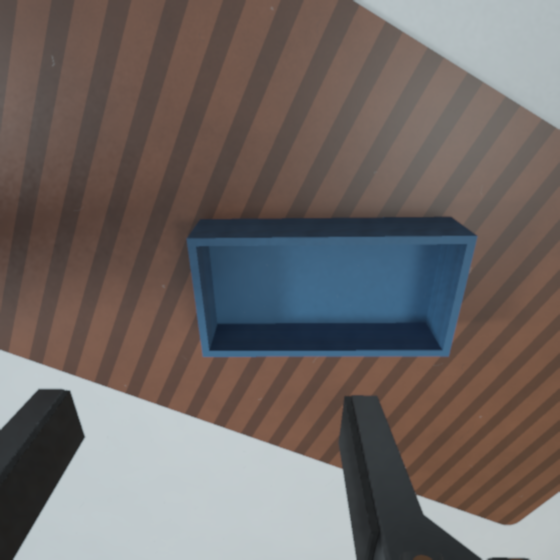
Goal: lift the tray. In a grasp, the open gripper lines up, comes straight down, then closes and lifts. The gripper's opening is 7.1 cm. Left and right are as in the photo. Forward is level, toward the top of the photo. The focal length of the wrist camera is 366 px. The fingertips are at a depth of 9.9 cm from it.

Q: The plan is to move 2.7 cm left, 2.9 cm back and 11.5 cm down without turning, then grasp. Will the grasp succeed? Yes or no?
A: Yes
